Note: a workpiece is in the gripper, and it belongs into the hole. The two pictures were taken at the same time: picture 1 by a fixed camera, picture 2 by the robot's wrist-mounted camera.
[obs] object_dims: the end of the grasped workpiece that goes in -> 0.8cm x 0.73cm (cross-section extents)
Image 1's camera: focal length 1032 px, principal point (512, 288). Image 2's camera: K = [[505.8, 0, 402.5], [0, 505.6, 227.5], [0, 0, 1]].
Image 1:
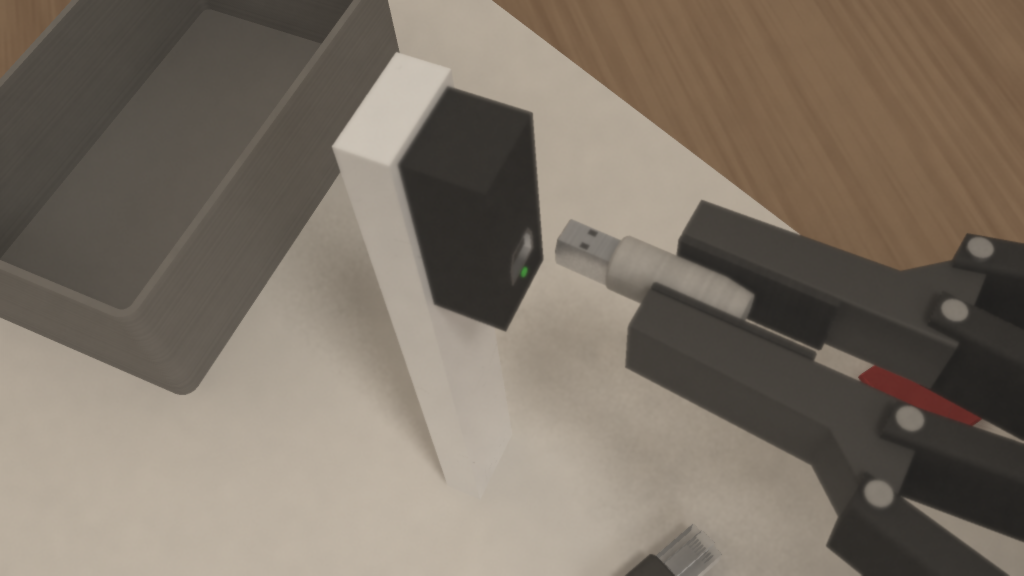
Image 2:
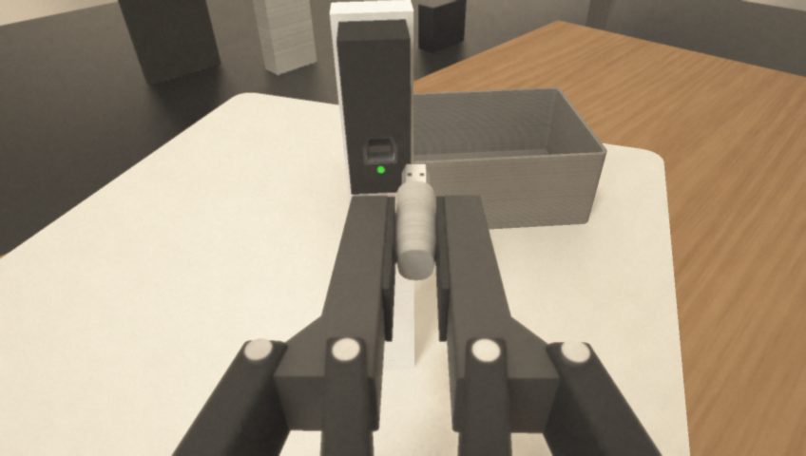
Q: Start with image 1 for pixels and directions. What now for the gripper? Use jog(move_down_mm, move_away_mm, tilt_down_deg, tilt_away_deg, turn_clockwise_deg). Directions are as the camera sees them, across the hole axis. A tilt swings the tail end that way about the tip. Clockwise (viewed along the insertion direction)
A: jog(5.7, -10.4, -4, 2, 0)
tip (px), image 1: (564, 238)
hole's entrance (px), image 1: (521, 254)
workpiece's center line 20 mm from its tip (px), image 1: (652, 277)
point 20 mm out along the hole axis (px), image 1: (616, 287)
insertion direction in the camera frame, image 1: [-0.91, -0.33, 0.27]
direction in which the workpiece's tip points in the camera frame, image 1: [-0.87, -0.40, 0.31]
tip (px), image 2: (415, 174)
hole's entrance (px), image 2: (380, 150)
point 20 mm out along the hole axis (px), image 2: (382, 188)
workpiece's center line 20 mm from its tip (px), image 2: (415, 215)
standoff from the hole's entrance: 4.5 mm
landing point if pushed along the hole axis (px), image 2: (414, 166)
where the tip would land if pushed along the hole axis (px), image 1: (543, 231)
